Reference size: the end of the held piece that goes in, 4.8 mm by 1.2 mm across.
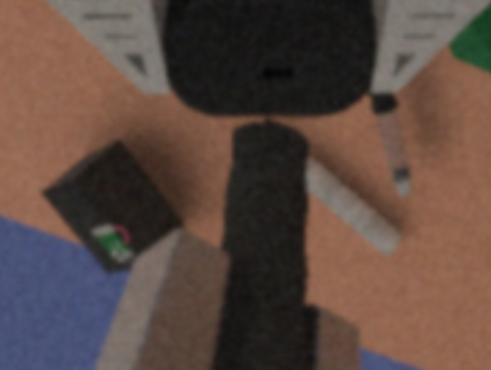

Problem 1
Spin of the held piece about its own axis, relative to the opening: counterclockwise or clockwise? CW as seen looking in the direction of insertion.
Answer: clockwise
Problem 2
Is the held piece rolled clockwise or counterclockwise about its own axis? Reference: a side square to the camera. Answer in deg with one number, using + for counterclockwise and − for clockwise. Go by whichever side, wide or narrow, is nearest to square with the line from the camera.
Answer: -8
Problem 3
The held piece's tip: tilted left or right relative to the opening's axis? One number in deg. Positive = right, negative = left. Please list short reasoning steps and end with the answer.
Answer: Tip at (271, 121)
30 mm back along its center line: (262, 263)
If it were straight, that would be at (272, 275)
The difference has a component of 9.0 px left
At about 7.54 px/mm, that's 9.0 / 7.54 = 1.2 mm
Its back end leans asin(1.2 / 30) = 2° that way, so its tip points right
So: 2
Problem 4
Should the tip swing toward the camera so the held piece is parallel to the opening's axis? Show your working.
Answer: Tip at (271, 121)
30 mm back along its center line: (262, 263)
If it were straight, that would be at (272, 275)
The difference has a component of 11.5 px toward the camera
At about 4.49 px/mm, that's 11.5 / 4.49 = 2.6 mm
Its back end leans asin(2.6 / 30) = 5° that way, so its tip points away from the camera
So: yes
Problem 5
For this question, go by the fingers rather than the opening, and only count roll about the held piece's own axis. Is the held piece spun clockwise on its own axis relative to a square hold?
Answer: no
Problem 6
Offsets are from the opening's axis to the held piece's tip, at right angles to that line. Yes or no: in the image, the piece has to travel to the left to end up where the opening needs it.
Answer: No
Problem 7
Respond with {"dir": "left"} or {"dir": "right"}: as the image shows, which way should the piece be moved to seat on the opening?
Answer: {"dir": "right"}
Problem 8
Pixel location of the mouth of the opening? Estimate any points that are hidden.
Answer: (278, 74)
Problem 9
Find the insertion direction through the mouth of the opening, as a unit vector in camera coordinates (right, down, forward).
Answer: [0.00, -0.81, 0.59]
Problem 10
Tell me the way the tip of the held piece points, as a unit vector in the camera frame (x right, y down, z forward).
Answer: [0.04, -0.76, 0.65]
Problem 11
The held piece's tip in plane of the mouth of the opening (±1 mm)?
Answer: no
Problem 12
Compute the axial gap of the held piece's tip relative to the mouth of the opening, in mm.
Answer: 10.0
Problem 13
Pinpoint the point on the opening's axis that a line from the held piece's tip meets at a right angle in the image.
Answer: (279, 115)
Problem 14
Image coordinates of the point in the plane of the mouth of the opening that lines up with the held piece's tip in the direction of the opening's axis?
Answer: (271, 79)
